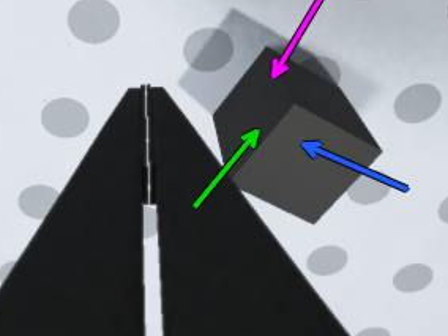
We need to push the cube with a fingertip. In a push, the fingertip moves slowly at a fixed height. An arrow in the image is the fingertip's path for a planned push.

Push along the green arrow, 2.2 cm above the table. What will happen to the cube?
It slides, and turns clockwise by about 30° (seen from above).
